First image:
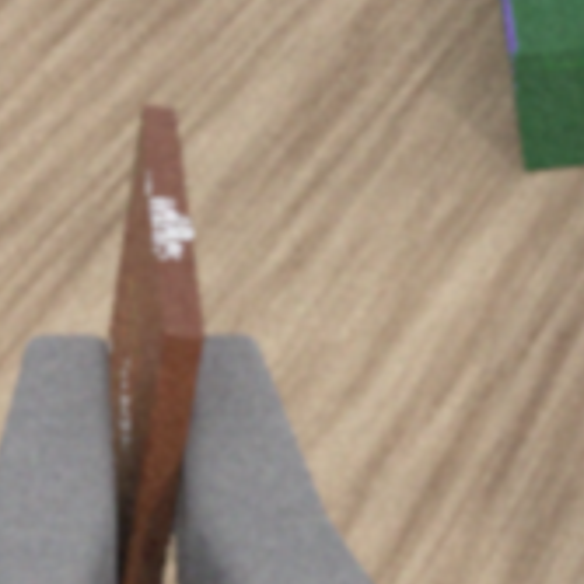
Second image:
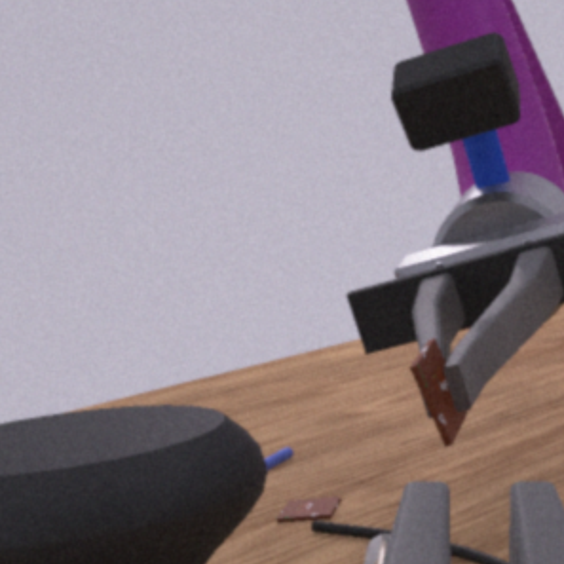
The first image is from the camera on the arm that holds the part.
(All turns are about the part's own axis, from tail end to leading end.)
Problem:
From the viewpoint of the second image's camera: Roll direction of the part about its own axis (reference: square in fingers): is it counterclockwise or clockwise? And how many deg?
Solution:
7.2° counterclockwise

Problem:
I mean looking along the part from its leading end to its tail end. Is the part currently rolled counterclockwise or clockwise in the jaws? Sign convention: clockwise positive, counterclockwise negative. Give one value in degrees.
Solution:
-7.2
